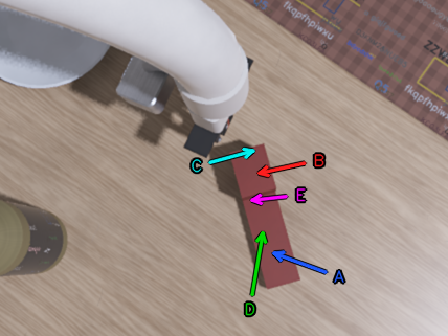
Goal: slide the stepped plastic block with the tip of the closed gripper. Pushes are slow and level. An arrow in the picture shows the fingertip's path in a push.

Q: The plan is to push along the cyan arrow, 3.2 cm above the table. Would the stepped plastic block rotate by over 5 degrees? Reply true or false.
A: true
